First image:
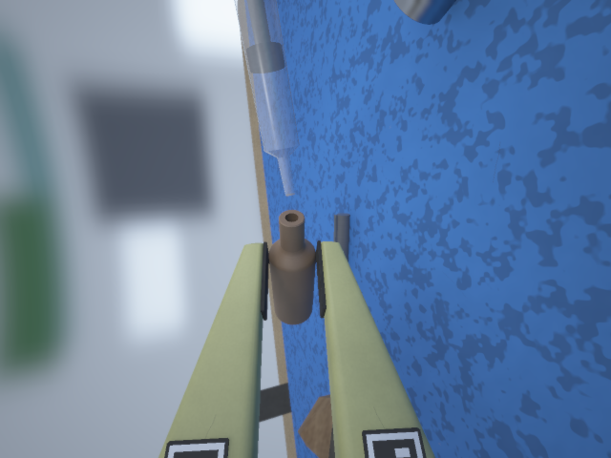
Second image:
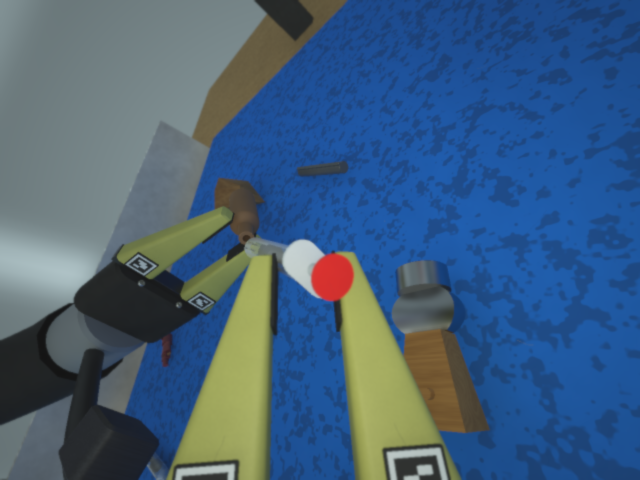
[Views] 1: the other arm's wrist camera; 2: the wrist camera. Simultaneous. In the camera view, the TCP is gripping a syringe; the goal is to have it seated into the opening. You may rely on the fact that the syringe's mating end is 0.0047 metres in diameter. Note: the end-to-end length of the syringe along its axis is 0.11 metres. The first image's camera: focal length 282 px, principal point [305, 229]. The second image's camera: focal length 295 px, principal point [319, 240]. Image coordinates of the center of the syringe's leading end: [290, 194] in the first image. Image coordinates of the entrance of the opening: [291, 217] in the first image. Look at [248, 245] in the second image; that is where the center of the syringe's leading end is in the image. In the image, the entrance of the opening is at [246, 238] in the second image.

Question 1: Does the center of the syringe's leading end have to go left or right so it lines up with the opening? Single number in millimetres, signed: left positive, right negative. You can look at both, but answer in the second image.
0.5
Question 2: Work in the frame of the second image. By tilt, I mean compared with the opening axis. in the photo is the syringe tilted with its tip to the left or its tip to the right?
left
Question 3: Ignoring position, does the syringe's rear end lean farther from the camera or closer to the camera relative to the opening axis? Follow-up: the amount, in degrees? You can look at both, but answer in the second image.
23.3 degrees closer
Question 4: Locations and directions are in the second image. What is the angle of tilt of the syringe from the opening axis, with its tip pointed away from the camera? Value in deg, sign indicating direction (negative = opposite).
23.3
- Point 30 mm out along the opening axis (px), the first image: [290, 149]
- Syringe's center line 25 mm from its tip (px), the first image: [277, 125]
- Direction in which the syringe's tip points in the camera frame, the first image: [0.16, 0.93, 0.33]
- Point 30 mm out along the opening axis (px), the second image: [249, 262]
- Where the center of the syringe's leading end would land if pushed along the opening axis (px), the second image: [247, 237]
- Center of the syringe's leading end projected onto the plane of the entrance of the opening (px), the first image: [290, 216]
